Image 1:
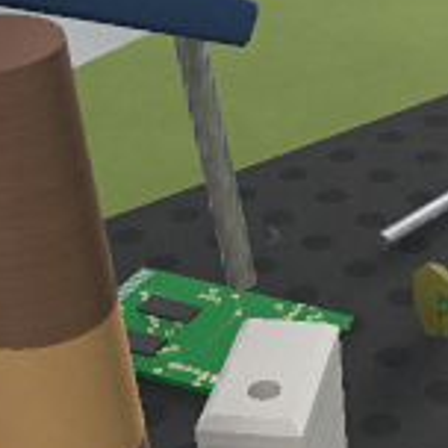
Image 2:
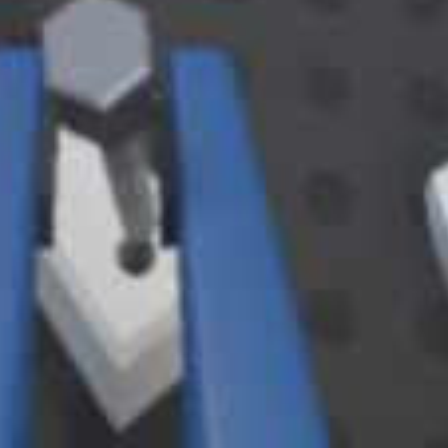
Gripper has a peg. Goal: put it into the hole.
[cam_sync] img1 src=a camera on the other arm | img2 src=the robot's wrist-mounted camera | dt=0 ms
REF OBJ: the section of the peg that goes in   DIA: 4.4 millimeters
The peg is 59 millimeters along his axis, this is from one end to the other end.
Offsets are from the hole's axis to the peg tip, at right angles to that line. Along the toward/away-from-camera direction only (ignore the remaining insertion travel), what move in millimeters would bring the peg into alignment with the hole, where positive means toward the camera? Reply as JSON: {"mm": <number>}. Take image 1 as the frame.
{"mm": -1.3}

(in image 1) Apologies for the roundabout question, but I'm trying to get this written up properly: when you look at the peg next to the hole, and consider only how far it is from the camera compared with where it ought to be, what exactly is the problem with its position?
It's too close to the camera

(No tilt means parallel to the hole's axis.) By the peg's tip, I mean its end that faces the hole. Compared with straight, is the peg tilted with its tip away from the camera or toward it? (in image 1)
It's tilted with its tip toward the camera.

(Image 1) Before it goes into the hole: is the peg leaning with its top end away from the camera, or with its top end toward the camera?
away

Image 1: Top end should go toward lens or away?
toward

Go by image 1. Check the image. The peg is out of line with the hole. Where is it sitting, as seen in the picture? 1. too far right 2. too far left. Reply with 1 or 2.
2

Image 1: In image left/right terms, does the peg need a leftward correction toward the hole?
No

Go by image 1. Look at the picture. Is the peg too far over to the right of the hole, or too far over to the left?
left

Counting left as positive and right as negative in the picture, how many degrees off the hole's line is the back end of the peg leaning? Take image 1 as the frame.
5.0°

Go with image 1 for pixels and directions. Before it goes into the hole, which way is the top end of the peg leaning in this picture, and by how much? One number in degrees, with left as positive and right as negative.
5.0°

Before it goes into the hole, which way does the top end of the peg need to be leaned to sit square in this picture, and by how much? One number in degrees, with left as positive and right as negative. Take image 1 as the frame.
-5.0°
